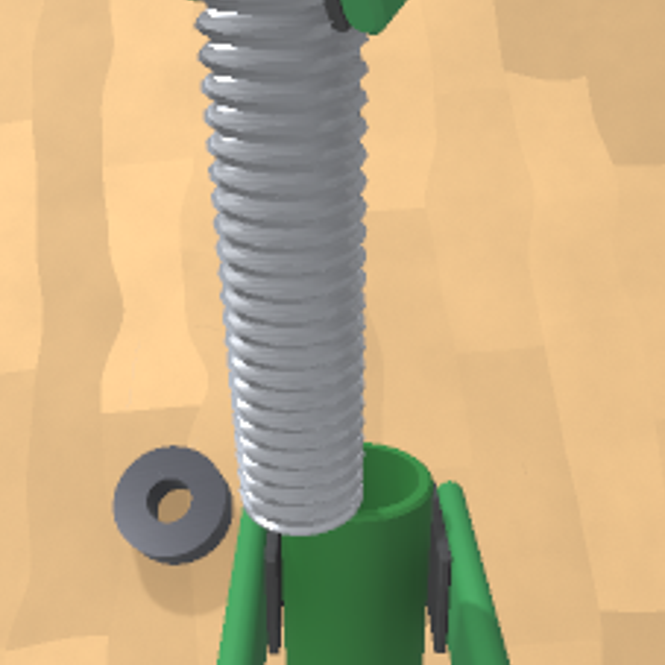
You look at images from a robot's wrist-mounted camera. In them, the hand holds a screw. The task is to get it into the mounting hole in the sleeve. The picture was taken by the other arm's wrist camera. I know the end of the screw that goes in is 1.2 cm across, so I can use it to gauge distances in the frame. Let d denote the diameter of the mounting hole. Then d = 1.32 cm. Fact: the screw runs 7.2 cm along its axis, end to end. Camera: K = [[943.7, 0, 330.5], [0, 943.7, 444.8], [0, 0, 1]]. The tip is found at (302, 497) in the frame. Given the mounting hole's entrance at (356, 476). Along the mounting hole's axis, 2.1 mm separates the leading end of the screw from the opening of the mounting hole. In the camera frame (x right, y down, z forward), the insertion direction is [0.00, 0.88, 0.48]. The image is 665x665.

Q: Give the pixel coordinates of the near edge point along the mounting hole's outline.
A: (357, 510)
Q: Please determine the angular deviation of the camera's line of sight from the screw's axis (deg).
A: 49°
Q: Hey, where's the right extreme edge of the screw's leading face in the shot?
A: (362, 496)
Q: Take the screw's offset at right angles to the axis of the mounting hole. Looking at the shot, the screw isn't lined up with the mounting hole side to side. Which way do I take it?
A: Right
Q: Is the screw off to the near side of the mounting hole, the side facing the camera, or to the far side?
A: near
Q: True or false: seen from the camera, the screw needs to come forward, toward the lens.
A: False
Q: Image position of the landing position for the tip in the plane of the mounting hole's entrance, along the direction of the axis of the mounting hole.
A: (302, 515)
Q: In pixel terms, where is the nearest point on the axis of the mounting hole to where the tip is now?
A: (356, 459)
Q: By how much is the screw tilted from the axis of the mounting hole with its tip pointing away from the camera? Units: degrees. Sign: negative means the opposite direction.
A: 10
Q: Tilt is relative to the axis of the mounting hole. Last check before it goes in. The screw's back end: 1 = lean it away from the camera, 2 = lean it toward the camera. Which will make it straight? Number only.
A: 1
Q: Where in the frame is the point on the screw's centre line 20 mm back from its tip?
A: (294, 315)
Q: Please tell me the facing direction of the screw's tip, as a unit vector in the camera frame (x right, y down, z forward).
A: [0.01, 0.79, 0.62]
